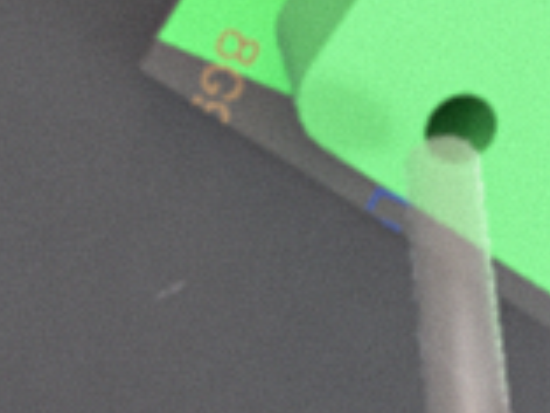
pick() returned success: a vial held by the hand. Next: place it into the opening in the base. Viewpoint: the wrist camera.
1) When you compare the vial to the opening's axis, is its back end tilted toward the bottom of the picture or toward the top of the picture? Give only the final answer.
Down

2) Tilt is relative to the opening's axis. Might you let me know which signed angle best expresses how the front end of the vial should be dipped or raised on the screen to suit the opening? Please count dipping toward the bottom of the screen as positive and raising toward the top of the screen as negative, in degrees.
+35°

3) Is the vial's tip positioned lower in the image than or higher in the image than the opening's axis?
Lower

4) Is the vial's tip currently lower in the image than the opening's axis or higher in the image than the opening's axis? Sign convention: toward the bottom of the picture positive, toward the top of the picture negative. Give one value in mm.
1.5

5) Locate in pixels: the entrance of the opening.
(460, 129)

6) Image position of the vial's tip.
(440, 156)

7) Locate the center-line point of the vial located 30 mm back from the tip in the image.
(459, 342)

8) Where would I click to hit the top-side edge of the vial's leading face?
(447, 137)

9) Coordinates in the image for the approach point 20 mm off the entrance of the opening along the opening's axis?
(493, 175)

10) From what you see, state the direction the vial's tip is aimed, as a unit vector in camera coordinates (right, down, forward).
[0.01, -0.91, 0.41]

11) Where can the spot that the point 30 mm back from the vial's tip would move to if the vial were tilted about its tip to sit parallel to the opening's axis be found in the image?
(490, 239)

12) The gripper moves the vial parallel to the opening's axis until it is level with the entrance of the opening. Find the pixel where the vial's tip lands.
(429, 139)

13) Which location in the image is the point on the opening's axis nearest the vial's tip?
(472, 146)
